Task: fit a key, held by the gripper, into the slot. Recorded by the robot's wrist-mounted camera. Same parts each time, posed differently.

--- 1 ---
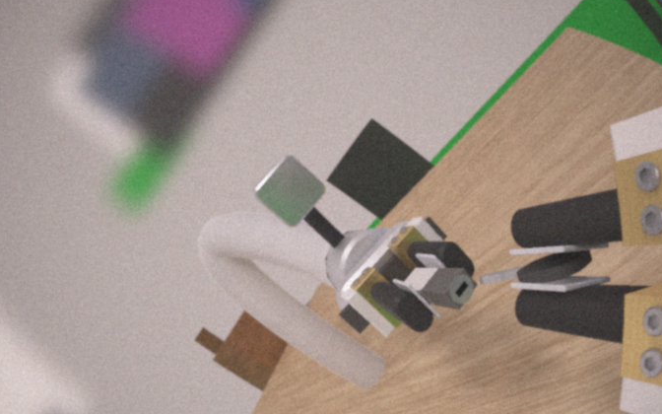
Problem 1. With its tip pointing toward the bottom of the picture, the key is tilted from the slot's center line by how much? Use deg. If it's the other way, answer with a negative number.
10
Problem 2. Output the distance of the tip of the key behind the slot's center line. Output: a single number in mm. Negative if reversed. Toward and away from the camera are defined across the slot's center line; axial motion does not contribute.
-4.5
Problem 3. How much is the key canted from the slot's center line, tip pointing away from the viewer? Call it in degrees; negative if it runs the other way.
-10
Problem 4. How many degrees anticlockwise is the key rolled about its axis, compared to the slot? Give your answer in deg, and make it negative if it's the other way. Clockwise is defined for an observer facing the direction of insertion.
-29
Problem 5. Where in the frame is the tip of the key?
[480, 279]
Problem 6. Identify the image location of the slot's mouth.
[461, 289]
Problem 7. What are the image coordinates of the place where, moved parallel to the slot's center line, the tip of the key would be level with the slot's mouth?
[453, 278]

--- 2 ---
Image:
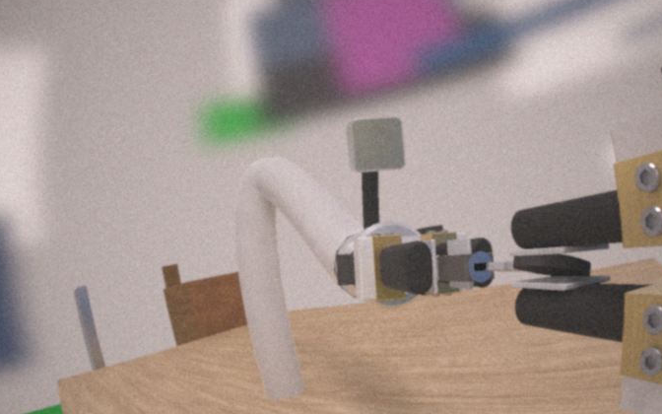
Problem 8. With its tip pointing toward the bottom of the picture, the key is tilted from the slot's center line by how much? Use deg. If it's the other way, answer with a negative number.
0
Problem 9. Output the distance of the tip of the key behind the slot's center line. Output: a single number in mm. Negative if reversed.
-1.2
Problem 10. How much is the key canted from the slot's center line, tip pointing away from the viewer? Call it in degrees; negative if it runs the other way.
0
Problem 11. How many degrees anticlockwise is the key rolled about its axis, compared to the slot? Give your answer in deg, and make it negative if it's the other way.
-13
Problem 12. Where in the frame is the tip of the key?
[488, 266]
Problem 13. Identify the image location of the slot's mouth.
[480, 266]
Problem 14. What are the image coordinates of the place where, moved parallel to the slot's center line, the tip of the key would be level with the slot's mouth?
[478, 266]

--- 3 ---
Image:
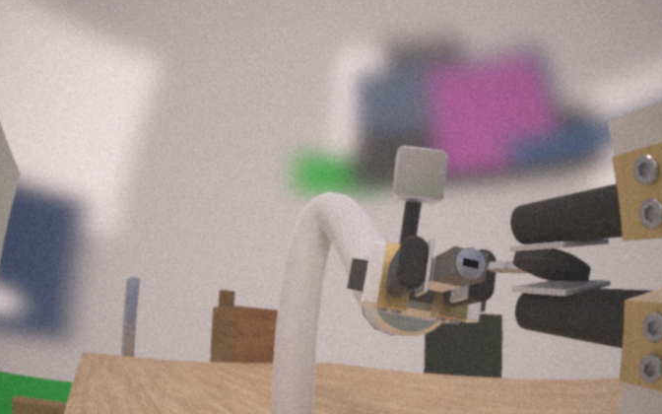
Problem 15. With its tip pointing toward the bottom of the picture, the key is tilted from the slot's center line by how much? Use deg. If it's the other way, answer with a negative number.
-11
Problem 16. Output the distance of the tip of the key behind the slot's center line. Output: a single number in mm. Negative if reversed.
6.4
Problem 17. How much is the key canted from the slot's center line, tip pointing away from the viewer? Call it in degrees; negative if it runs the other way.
-6
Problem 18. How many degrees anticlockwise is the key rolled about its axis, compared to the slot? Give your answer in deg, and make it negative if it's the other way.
-8
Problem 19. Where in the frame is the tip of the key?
[489, 266]
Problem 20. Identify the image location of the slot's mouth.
[470, 263]
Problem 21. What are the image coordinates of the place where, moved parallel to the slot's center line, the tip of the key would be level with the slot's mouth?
[487, 267]

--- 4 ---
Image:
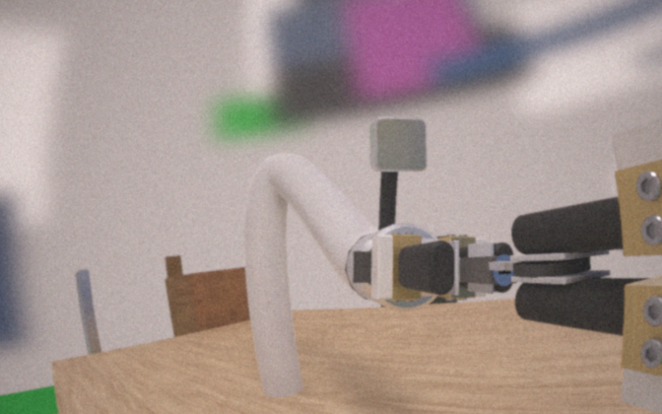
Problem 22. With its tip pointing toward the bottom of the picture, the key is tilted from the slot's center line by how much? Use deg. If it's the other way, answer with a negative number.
0
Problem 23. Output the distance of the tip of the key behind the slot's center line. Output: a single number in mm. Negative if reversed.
-8.9
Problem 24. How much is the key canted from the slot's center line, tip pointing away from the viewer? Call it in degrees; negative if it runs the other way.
0
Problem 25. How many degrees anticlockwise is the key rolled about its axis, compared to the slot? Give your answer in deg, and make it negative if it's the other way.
7
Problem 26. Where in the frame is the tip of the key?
[489, 265]
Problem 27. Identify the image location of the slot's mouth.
[504, 270]
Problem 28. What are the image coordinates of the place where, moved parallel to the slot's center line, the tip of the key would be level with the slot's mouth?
[487, 265]

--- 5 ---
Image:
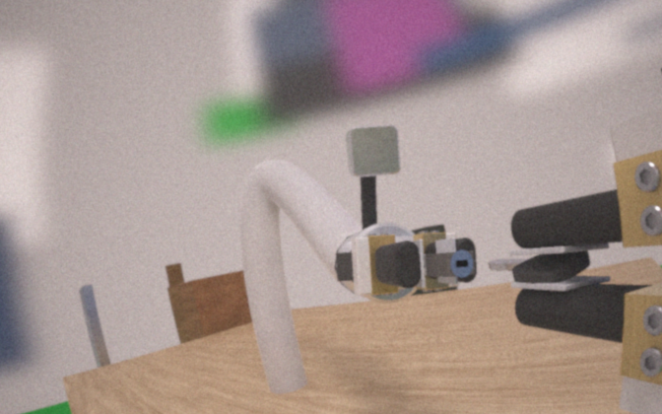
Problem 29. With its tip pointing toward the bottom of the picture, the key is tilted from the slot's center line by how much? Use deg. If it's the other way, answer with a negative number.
-1
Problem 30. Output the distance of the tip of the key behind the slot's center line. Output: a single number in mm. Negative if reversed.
-3.7
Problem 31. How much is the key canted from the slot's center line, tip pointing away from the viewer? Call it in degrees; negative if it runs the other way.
2
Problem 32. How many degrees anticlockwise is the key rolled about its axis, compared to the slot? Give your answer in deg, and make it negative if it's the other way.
16
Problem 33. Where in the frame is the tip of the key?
[490, 264]
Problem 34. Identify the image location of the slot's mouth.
[462, 263]
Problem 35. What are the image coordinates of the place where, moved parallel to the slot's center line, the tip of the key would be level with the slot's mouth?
[455, 265]

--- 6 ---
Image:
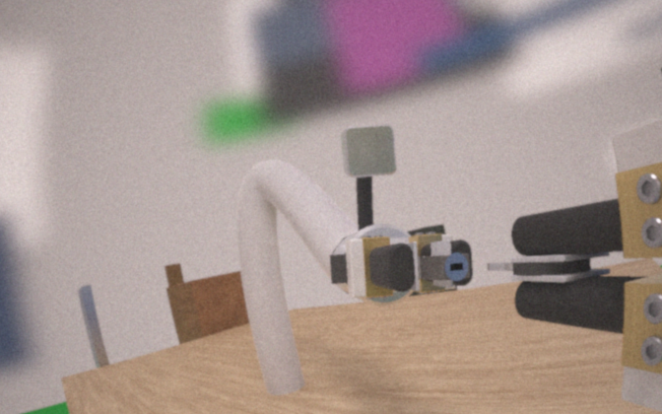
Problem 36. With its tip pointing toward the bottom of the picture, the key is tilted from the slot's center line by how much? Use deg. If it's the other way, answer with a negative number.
0
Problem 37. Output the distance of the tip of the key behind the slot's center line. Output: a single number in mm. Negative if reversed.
0.0
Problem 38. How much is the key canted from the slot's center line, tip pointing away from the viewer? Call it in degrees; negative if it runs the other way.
0
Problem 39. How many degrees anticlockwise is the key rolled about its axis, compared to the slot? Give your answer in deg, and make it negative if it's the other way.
0
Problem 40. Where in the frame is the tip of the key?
[489, 266]
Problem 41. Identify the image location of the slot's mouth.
[456, 266]
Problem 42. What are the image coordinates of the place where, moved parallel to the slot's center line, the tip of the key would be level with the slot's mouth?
[456, 266]

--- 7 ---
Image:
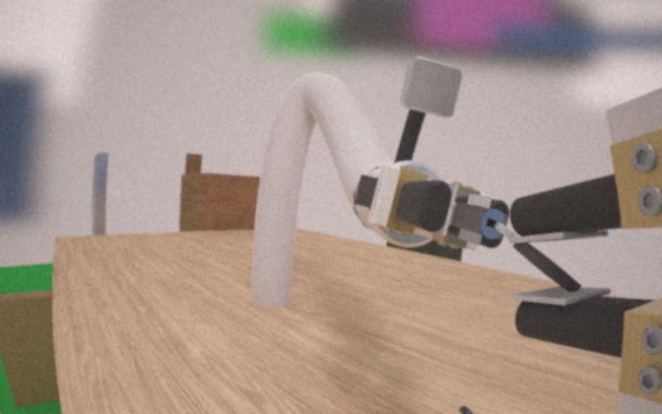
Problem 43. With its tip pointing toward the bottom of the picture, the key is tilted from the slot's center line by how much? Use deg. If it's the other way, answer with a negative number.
-15
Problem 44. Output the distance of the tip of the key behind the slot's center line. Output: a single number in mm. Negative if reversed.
-4.5
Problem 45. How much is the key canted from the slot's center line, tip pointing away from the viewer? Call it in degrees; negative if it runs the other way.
1
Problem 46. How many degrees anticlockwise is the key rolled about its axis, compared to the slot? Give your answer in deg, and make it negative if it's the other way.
-13
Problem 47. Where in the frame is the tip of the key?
[497, 224]
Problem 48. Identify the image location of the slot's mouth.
[493, 223]
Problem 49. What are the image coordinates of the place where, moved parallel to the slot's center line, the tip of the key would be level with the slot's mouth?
[484, 221]

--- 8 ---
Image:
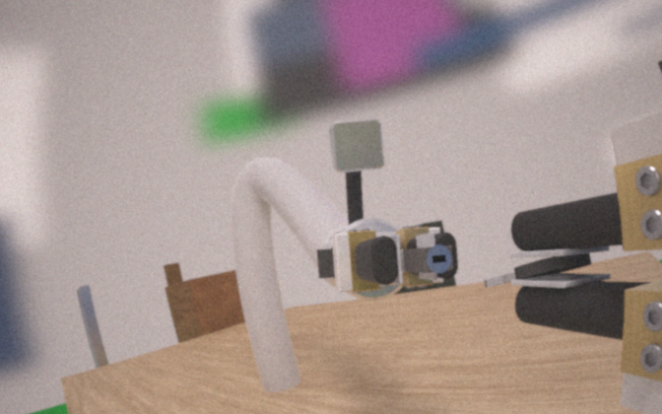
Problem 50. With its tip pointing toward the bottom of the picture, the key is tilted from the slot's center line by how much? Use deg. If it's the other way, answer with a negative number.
12
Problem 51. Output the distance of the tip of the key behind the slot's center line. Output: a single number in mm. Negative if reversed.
6.3
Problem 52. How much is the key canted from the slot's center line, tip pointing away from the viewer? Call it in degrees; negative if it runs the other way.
-4
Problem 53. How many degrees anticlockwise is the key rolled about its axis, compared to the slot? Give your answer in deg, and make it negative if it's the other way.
-1
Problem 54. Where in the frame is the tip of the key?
[486, 283]
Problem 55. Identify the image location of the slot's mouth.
[439, 258]
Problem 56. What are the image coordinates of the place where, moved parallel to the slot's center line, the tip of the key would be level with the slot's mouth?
[450, 281]
